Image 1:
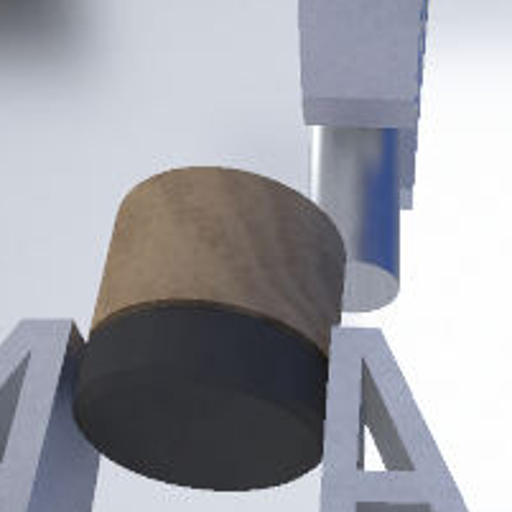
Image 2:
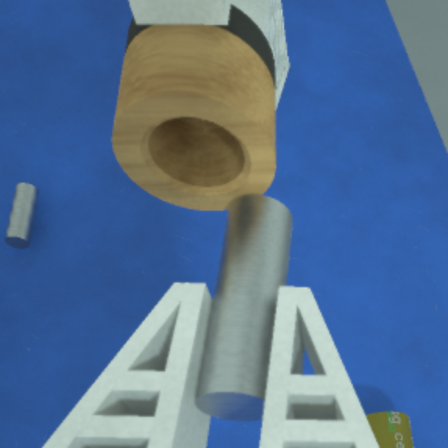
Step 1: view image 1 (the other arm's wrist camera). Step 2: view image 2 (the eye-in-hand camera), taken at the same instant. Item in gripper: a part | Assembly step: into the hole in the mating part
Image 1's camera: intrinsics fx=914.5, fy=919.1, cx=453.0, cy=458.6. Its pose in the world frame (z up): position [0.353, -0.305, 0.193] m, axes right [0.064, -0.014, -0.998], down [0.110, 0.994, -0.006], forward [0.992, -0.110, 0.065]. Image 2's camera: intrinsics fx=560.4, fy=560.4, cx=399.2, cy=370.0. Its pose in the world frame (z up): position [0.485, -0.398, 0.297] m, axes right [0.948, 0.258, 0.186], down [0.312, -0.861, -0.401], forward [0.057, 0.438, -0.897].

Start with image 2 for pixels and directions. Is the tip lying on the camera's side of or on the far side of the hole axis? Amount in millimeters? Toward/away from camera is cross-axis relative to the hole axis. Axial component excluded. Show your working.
Image 2: tip at (261, 217), hole at (197, 159)
Image 1: tip at (351, 288), hole at (233, 249)
Let g be the gap along the axis, d the offset away from image 2's camera, and s the offset to the right in image 2
s ≈ 10.7 mm
In image 2 it looks 7.9 mm out along the axis: 0.72 g + 0.69 d - 0.05 s = 7.9
In image 1 it looks 14.1 mm across the axis (right is positive): 0.89 d + 0.45 s = 14.1
Solving: g = 1.7 mm, d = 10.4 mm
Answer: 10.4 mm to the far side
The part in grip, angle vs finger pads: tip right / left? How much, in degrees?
0 deg
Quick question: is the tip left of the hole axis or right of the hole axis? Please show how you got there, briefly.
Tip at (261, 217), hole at (197, 159)
Gap along the axis ≈ 1.6 mm
Pushed straight in, it lands at (261, 210)
Its miss has a component of 65.4 px right
Scale that way ≈ 6.12 px/mm
Offset = 65.4 / 6.12 = 10.7 mm
Answer: Right
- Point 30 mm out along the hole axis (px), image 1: (263, 58)
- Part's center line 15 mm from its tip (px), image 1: (354, 184)
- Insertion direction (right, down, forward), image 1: [-0.01, 0.89, -0.45]
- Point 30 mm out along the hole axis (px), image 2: (186, 321)
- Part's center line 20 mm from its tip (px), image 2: (248, 310)
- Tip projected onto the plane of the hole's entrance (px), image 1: (350, 299)
